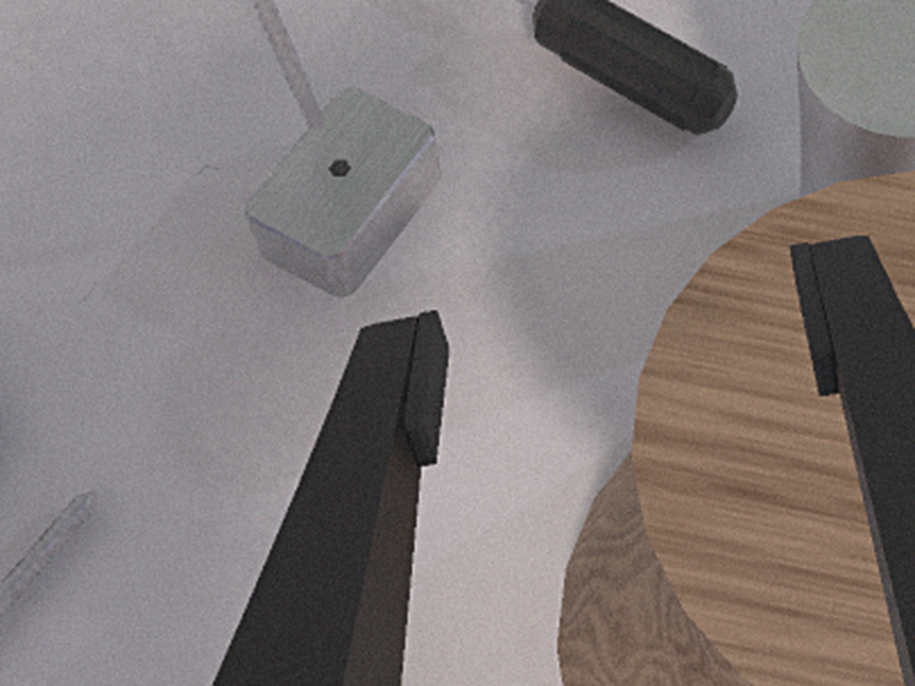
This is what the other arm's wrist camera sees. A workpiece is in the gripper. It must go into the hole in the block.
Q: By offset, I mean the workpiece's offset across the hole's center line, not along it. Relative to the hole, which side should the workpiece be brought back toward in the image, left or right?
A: Right
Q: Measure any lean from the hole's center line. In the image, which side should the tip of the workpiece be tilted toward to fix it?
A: Left
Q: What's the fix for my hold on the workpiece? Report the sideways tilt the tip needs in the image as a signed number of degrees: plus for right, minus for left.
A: -5.3°
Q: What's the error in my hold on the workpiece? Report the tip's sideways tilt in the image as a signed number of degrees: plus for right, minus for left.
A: 5.3°
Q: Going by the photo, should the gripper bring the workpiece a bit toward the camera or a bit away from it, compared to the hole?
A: A bit toward the camera, 5.7 mm.
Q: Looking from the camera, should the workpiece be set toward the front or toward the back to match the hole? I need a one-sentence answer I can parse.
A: It should be set toward the front.
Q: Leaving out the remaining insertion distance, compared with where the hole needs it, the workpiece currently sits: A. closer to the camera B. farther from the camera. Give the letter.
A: B
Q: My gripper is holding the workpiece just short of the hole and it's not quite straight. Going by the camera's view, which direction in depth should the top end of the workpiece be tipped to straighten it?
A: Toward the camera
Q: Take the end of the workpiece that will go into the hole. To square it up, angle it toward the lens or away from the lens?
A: Away from the lens
